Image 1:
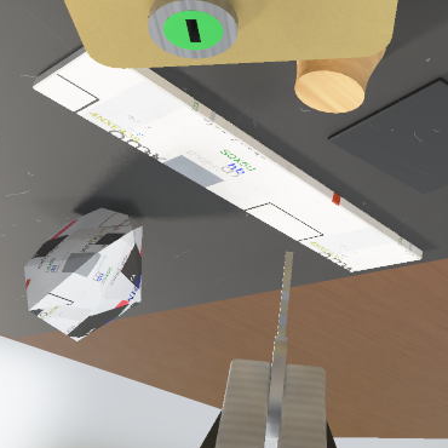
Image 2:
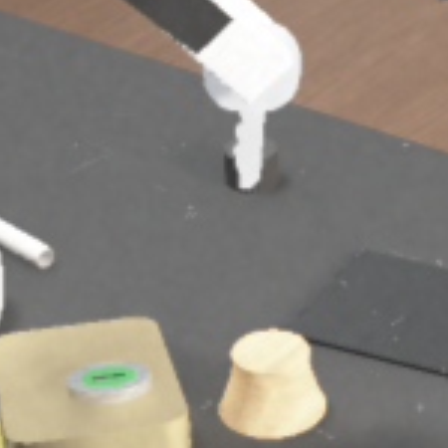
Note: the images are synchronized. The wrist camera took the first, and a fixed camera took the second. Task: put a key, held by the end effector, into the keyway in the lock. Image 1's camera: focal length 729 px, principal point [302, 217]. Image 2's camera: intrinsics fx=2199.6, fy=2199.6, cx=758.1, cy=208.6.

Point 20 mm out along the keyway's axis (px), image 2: [100, 299]
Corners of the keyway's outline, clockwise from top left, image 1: [185, 19], [196, 18], [201, 41], [190, 42]
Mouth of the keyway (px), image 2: [108, 376]
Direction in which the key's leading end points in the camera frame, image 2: [-0.15, 0.90, 0.41]
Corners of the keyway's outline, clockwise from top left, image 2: [91, 377], [124, 372], [125, 376], [92, 380]
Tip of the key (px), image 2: [244, 187]
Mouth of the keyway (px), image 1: [193, 30]
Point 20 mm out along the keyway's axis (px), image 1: [192, 106]
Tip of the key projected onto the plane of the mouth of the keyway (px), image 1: [283, 122]
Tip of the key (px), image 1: [289, 252]
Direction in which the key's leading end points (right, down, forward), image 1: [0.09, -0.94, 0.33]
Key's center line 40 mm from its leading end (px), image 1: [272, 421]
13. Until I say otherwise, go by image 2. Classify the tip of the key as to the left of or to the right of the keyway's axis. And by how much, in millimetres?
Right, 36.1 mm
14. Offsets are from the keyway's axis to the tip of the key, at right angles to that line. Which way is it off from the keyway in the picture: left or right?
Right
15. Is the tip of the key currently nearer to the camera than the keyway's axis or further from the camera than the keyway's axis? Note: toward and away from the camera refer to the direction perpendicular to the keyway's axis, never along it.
Further
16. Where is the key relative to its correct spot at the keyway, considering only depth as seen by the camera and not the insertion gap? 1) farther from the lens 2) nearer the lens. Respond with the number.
1
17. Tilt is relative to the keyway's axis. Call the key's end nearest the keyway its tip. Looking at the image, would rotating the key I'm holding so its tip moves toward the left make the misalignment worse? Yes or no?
Yes
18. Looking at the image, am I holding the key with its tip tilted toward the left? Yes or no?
Yes
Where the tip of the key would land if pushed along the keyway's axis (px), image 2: [255, 328]
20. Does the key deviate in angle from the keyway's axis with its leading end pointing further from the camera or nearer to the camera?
Further
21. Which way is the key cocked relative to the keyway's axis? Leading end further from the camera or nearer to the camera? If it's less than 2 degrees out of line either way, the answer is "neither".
Further
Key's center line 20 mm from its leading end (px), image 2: [248, 113]
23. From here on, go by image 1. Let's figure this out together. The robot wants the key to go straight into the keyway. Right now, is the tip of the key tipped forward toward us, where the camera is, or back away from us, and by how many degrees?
Forward toward us, 7 degrees.
